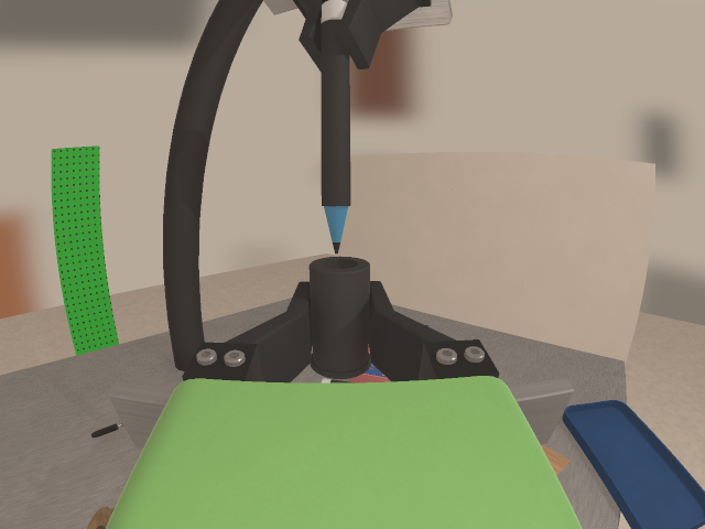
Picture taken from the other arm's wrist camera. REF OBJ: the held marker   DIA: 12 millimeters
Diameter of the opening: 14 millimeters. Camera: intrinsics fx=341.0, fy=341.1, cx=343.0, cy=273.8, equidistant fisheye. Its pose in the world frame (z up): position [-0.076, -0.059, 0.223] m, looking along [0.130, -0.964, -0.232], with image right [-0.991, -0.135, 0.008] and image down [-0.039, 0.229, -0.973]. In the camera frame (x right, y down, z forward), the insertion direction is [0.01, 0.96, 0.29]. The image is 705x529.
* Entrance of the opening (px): [339, 263]
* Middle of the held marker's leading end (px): [336, 253]
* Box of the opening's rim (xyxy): [321, 259, 358, 268]
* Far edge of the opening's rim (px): [339, 259]
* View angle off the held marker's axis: 80 degrees
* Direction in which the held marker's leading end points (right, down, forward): [0.01, 0.97, 0.24]
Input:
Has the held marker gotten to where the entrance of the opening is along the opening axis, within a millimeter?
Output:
Yes
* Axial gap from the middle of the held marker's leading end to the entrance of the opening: 0.5 mm
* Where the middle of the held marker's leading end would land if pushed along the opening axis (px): [336, 255]
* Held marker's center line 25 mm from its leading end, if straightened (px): [335, 193]
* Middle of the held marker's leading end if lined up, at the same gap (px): [339, 262]
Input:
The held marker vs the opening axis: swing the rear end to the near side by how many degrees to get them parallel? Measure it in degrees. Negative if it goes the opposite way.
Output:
3
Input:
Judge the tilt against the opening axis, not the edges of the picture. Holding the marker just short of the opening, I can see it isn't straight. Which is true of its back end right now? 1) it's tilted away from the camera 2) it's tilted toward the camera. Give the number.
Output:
1
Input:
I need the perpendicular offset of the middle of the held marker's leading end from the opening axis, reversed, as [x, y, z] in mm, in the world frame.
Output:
[-3.3, 13.2, -0.9]
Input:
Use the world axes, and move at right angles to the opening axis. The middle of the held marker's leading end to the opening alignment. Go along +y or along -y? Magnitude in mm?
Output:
13.2 mm +y
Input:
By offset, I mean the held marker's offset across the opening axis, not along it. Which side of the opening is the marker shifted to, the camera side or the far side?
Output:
The far side, 13.5 mm.
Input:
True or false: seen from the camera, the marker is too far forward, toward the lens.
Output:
False
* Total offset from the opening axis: 13.6 mm
